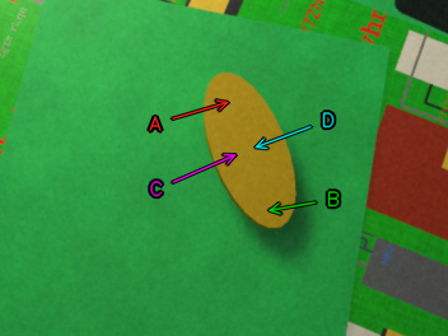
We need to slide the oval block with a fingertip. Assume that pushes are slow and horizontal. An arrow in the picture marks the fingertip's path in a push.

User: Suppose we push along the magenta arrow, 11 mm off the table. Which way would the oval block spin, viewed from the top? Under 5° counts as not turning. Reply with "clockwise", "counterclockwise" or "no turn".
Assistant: no turn
